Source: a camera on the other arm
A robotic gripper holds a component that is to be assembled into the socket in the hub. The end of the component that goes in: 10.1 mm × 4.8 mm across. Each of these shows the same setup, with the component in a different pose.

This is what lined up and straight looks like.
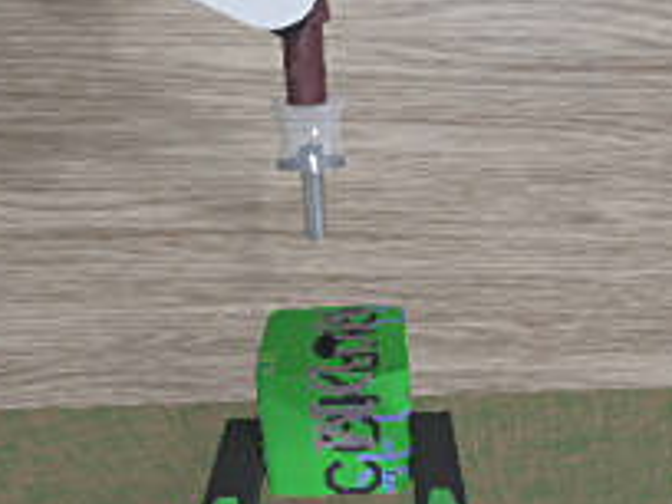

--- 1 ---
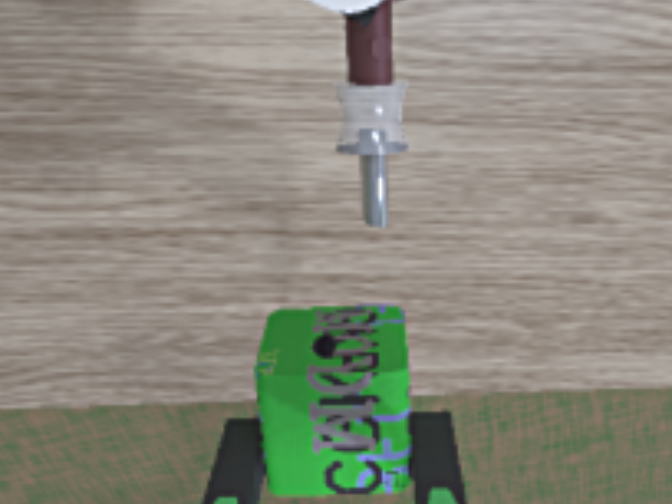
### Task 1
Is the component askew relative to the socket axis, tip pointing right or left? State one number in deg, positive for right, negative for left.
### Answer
0
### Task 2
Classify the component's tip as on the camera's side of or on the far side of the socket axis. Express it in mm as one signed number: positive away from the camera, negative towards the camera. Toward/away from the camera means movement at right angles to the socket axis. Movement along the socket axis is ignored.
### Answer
-2
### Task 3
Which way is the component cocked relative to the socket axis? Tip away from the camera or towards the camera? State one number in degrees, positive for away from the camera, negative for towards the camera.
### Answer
-3
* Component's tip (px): (375, 221)
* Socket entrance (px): (324, 345)
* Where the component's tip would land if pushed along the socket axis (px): (379, 345)

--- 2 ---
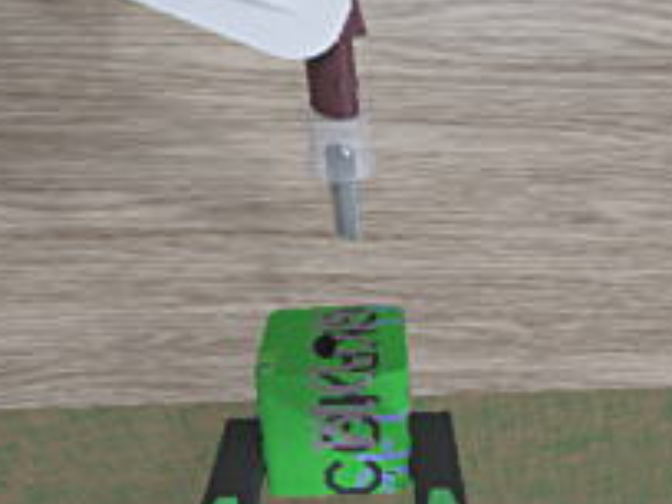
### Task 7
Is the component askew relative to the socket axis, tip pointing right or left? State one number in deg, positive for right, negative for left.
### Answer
3
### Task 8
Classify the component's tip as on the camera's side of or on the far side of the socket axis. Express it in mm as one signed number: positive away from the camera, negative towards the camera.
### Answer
5
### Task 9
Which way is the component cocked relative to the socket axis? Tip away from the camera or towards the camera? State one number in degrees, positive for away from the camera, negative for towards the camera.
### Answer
10
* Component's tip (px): (347, 230)
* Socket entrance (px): (324, 345)
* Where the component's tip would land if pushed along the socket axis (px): (353, 333)

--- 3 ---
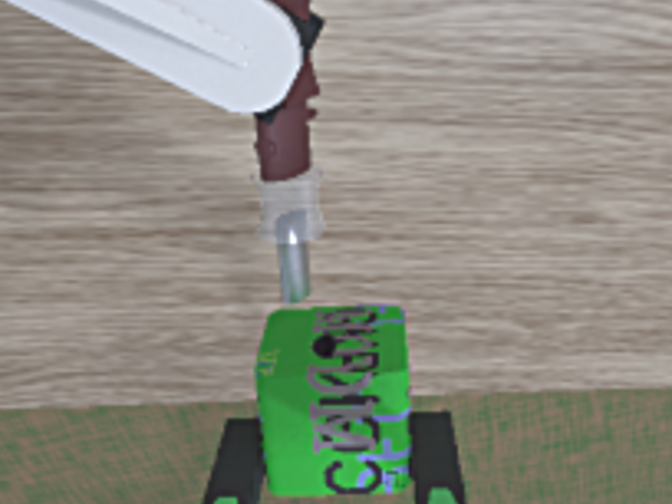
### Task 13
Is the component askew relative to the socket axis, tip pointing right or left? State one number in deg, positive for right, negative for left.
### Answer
0
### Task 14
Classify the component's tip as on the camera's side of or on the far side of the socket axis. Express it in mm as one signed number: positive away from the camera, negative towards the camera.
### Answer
1
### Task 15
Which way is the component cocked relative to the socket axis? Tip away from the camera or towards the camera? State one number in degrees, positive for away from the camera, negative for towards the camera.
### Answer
1
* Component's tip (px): (297, 296)
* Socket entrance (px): (324, 345)
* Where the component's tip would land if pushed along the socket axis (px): (301, 344)
